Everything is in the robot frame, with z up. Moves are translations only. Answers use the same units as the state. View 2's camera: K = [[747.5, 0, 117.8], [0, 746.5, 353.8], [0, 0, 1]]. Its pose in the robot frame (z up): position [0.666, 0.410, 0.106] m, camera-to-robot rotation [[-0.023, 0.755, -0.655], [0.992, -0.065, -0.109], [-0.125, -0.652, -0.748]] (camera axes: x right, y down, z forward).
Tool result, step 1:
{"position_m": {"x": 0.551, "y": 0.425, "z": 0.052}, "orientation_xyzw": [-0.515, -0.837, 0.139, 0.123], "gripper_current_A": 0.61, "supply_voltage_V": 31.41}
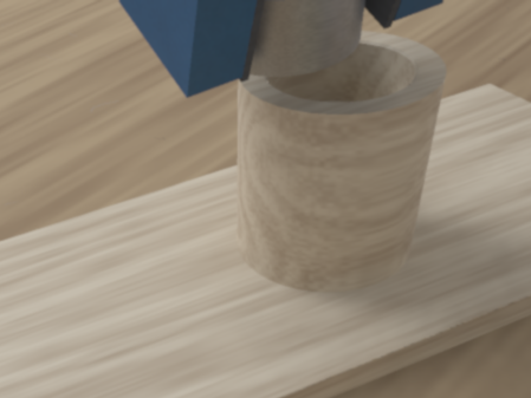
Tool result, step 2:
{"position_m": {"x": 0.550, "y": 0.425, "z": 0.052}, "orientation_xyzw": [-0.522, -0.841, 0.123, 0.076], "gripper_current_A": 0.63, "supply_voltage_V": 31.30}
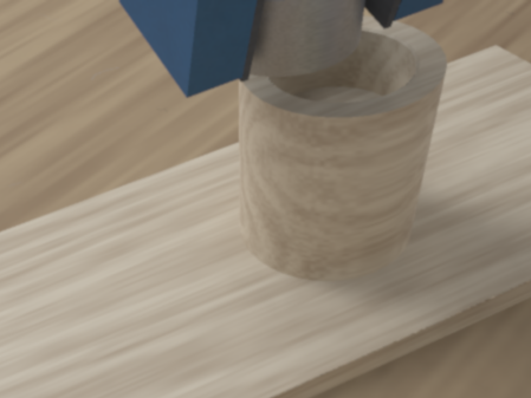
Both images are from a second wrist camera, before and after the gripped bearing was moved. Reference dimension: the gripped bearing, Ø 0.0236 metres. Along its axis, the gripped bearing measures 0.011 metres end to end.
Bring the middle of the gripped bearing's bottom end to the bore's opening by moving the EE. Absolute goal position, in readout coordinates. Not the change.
{"x": 0.545, "y": 0.435, "z": 0.044}
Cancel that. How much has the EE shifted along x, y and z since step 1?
{"x": -0.001, "y": 0.000, "z": 0.000}
